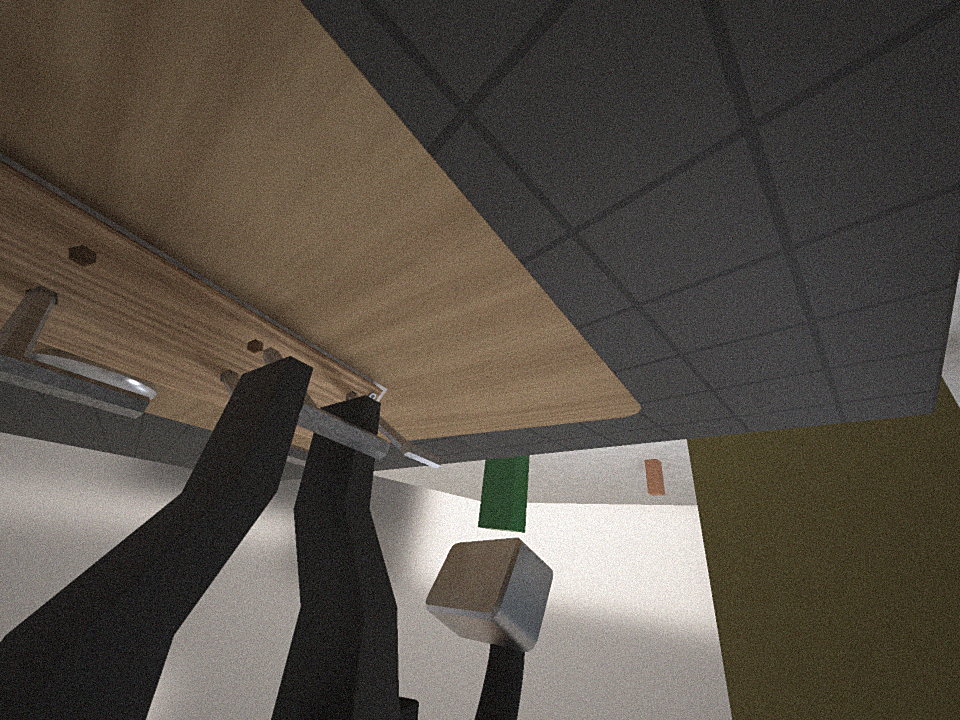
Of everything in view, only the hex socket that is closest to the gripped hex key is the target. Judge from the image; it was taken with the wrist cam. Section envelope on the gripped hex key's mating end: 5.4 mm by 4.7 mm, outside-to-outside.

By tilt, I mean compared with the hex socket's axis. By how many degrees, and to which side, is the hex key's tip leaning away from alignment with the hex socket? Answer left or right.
6 degrees, right
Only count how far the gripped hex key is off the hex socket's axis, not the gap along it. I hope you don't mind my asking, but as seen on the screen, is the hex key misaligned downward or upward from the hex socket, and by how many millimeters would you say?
Upward, 6 mm
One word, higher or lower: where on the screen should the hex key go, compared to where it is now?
lower
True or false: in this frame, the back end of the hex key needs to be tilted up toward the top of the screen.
False
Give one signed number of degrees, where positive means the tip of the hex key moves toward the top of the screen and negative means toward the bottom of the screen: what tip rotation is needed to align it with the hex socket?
9
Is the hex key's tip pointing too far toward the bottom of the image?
Yes
